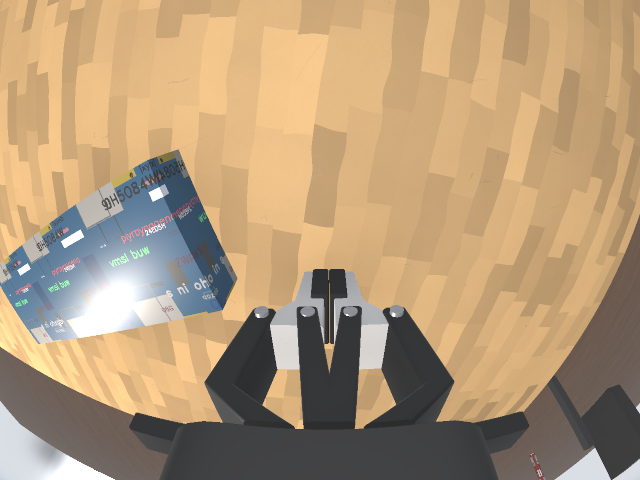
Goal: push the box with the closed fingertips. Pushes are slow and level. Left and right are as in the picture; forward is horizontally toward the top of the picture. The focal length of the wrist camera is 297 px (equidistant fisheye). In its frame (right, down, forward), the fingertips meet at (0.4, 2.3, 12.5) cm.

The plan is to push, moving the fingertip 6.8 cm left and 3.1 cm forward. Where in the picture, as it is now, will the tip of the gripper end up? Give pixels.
(167, 226)

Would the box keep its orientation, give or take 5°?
No.
